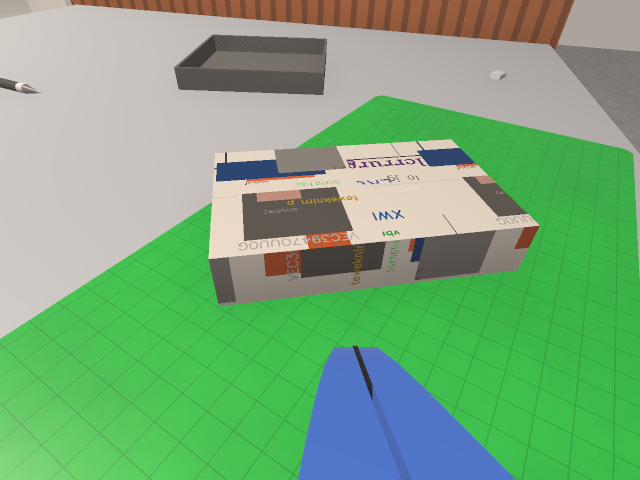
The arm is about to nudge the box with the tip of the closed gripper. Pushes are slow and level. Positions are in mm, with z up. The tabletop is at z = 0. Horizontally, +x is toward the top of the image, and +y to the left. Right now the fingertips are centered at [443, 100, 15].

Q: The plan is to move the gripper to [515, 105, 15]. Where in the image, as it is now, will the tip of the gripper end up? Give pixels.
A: [336, 239]

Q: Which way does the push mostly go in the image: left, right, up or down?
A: up

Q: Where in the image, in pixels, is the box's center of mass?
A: [355, 207]

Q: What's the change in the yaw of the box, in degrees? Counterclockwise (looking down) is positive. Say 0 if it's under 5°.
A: -7

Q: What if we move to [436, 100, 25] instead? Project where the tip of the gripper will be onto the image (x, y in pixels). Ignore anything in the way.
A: [358, 358]

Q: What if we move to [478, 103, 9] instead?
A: [343, 298]

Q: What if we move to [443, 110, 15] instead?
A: [330, 357]

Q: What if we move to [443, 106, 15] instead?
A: [340, 357]
